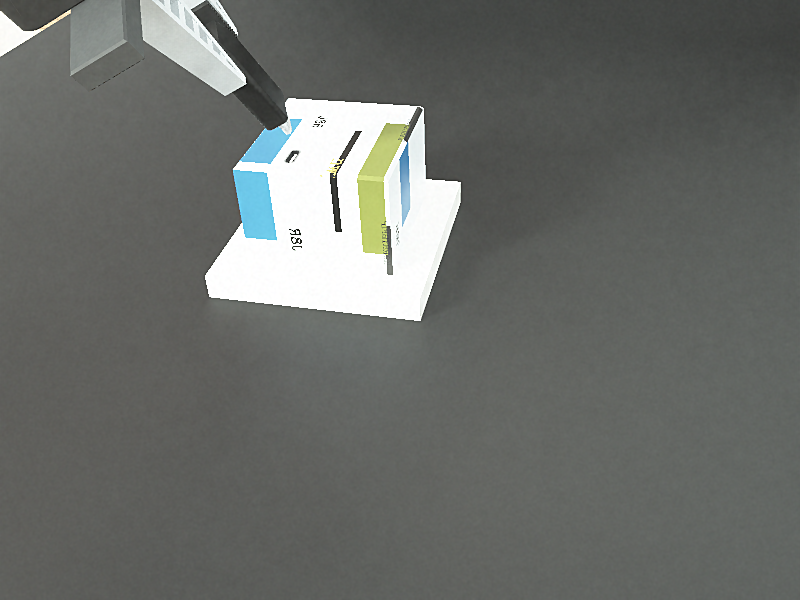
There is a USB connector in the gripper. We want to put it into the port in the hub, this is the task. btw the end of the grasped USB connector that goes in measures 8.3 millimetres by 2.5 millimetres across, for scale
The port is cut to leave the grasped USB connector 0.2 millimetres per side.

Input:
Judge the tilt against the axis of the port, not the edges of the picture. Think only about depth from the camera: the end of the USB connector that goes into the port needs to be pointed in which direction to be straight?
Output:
Toward the camera

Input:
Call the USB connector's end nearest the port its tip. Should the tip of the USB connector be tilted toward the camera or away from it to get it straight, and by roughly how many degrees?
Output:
Toward the camera, 19°

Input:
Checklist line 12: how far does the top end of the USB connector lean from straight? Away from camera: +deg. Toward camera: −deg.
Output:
-19°

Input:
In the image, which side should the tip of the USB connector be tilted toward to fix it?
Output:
Left

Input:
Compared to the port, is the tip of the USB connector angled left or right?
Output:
Right.

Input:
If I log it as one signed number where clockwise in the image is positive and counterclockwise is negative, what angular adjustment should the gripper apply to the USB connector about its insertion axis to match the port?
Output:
21°
